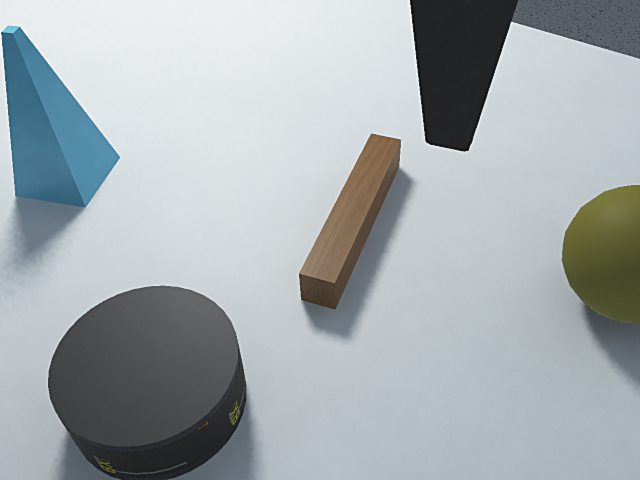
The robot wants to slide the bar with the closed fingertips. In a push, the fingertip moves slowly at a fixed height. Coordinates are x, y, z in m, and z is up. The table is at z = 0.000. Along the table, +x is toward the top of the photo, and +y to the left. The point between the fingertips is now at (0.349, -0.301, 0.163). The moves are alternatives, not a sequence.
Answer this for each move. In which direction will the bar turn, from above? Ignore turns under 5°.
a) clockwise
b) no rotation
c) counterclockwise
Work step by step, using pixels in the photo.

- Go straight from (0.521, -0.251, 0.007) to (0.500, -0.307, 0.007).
Center of mass: (354, 213)
Path: (311, 166) to (400, 186)
Looking along the push, its line passes 0.037 m left of the center of mass.
Pushing on the left turns it clockwise.
Answer: a

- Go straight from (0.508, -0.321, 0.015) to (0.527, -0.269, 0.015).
Center of mass: (354, 213)
Path: (422, 167) to (339, 149)
Looking along the push, its line passes 0.049 m right of the center of mass.
Pushing on the right turns it counterclockwise.
Answer: c
